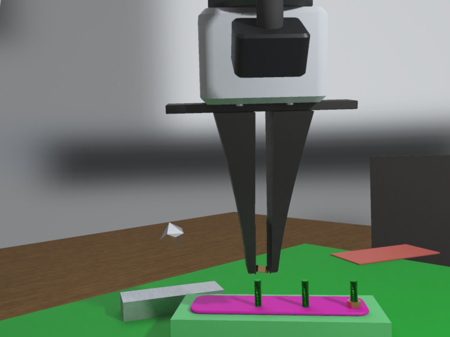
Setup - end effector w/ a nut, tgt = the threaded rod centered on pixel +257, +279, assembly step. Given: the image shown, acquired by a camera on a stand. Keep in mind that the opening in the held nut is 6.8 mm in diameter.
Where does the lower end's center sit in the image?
(261, 272)
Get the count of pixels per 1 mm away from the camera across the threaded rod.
0.3
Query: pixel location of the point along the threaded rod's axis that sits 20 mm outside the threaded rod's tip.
(256, 255)
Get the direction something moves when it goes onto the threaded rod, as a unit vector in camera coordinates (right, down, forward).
[0.03, 1.00, 0.02]
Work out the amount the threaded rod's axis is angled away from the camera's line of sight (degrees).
74°
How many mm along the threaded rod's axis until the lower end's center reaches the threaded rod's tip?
12.4 mm
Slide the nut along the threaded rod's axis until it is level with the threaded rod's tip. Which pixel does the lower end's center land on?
(261, 288)
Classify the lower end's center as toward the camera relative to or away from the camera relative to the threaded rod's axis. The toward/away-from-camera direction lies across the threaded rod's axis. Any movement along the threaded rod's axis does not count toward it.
Toward
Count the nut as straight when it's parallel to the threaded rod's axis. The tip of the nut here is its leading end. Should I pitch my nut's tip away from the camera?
Yes.
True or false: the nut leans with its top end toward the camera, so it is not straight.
False
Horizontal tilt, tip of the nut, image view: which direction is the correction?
Right
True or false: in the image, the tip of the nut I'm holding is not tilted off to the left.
False
